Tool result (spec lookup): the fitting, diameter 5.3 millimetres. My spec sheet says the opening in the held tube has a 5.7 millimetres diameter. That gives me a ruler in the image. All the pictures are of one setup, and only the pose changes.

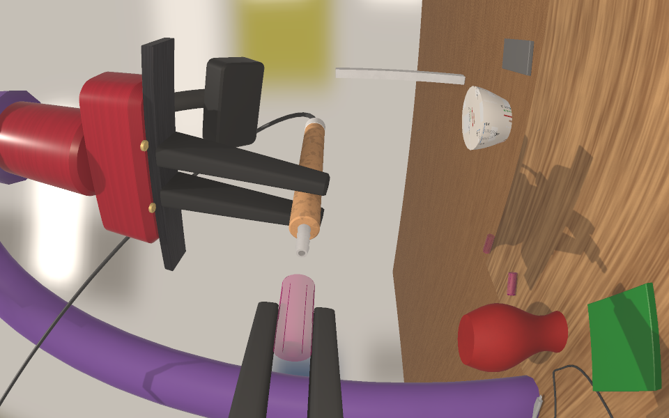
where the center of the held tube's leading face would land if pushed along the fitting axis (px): (301, 253)

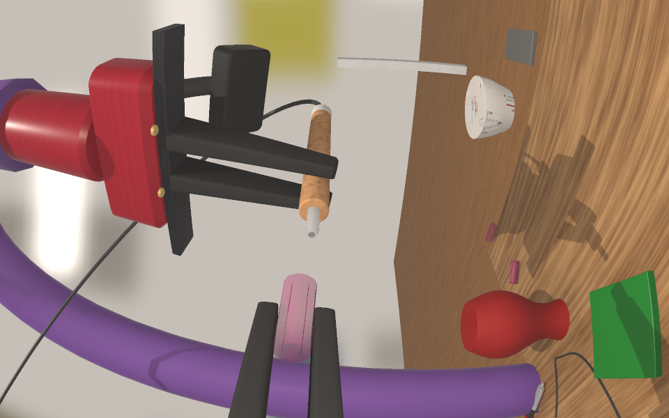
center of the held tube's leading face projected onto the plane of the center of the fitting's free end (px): (304, 239)

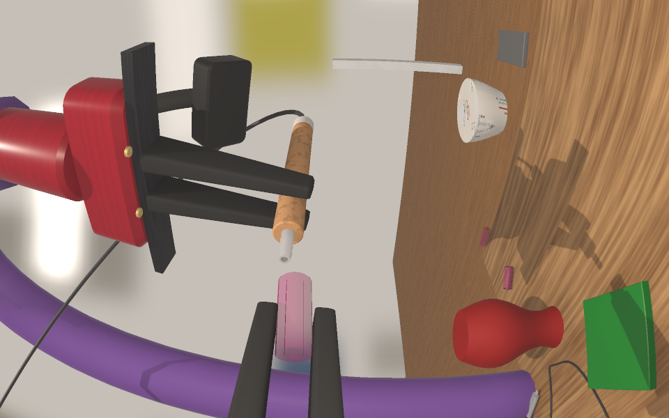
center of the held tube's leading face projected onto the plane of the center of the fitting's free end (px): (297, 253)

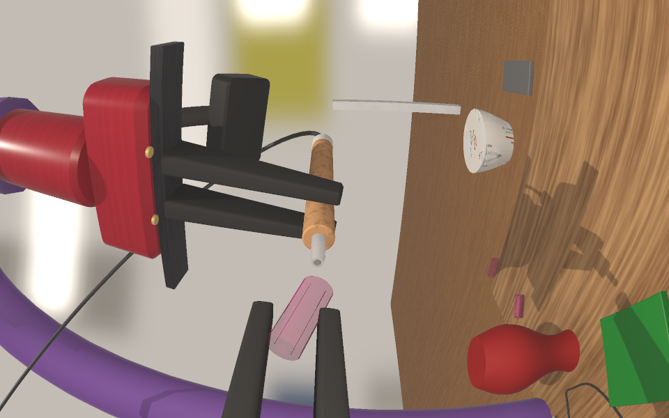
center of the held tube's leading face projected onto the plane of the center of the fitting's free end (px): (318, 272)

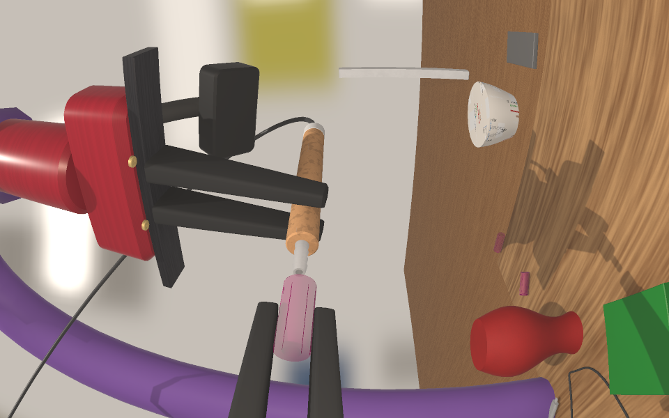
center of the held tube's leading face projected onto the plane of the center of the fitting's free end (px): (301, 274)

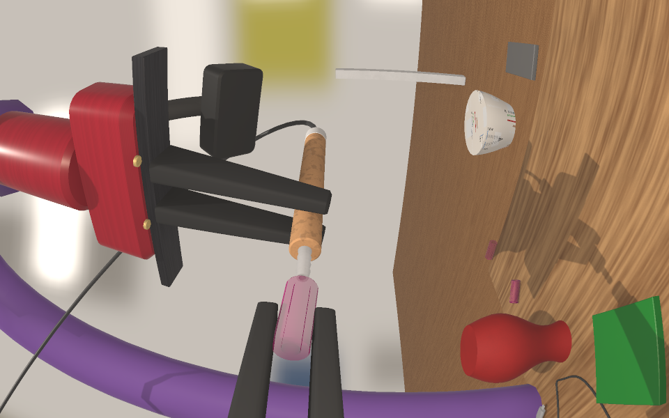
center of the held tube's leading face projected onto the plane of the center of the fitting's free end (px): (303, 275)

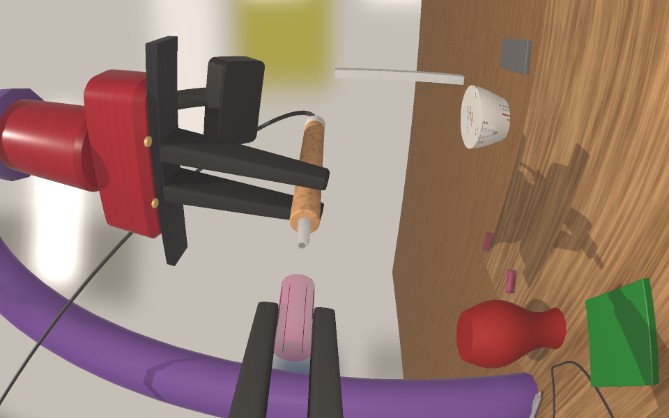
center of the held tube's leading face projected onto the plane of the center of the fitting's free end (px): (302, 246)

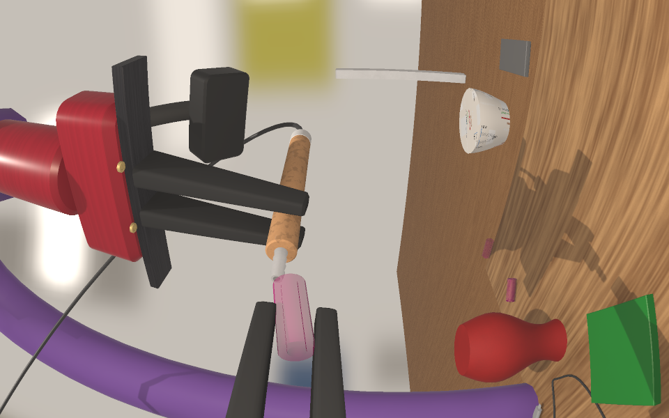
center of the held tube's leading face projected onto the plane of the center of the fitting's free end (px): (290, 270)
